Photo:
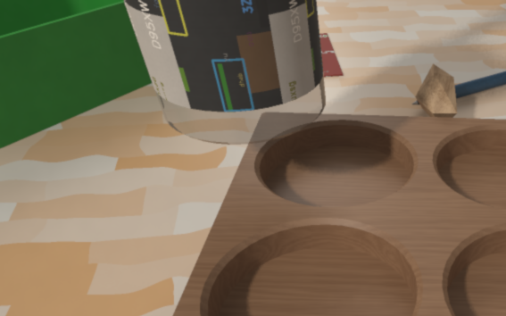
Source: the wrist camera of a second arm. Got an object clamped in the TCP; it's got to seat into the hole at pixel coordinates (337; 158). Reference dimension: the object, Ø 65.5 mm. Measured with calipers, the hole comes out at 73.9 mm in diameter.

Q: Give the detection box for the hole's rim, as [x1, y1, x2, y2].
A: [258, 121, 413, 204]

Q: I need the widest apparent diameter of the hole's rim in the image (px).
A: 155 px

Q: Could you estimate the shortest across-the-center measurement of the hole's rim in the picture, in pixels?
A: 83 px

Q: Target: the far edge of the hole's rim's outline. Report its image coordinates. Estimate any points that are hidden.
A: (328, 122)

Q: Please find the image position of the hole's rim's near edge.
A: (349, 203)

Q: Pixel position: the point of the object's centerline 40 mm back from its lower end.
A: (226, 4)

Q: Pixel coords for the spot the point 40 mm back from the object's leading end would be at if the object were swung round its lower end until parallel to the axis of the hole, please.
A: (226, 4)

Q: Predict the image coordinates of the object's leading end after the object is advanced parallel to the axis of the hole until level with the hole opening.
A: (260, 166)

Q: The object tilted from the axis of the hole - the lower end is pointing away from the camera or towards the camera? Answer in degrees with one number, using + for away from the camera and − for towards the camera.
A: 0

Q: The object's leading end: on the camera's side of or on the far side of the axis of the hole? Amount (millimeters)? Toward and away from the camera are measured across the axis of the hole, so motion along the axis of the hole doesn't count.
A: Camera's side, 0.4 mm

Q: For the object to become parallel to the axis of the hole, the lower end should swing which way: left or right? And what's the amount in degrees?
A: 0°
